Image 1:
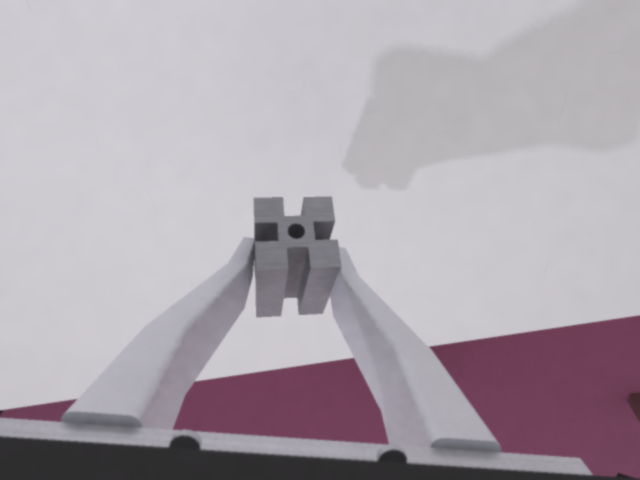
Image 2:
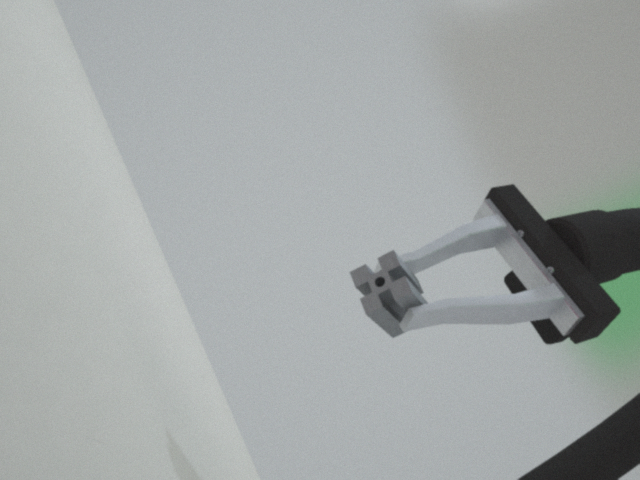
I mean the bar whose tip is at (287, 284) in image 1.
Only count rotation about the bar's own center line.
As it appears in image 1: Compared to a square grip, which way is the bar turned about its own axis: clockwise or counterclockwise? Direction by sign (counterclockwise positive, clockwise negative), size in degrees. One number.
9
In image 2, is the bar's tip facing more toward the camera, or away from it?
toward
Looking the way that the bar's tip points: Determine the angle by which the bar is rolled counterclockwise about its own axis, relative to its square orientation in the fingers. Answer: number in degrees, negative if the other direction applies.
9
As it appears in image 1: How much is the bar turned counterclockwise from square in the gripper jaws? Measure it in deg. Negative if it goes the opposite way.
9
